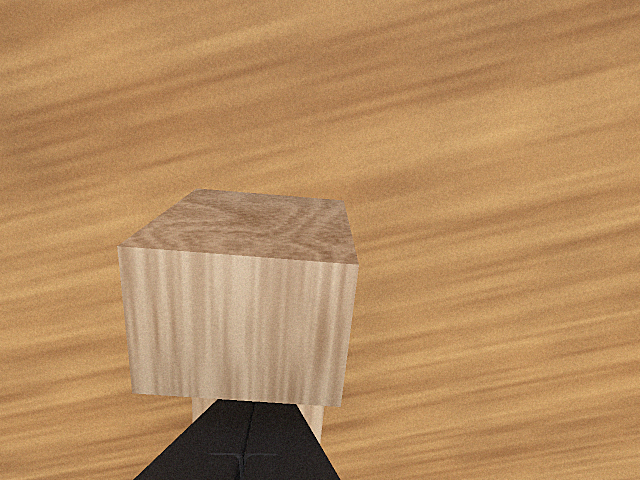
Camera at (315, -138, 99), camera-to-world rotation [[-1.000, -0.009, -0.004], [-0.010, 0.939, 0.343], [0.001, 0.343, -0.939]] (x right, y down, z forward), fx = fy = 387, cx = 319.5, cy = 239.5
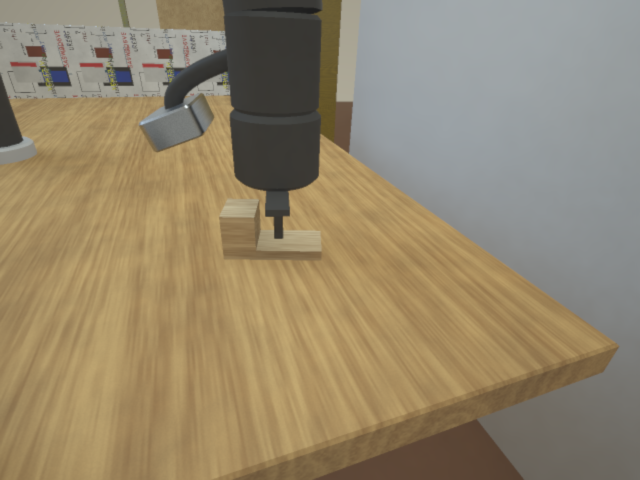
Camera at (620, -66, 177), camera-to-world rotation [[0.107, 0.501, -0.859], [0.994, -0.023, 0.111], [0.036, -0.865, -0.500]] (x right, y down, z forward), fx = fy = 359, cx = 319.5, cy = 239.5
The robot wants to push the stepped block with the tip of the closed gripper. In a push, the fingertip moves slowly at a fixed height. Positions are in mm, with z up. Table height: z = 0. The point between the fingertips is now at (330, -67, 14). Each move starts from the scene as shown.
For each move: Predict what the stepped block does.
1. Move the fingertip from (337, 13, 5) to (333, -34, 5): It slides along with almost no turn.
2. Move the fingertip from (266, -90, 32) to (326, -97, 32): It slides, and turns counterclockwise by about 25° (seen from above).
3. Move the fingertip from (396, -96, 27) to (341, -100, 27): It slides, and turns clockwise by about 20° (seen from above).
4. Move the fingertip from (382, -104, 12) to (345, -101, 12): It slides, and turns clockwise by about 20° (seen from above).
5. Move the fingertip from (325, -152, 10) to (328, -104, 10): It slides along with almost no turn.
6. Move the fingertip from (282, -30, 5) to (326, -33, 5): It slides, and turns clockwise by about 20° (seen from above).
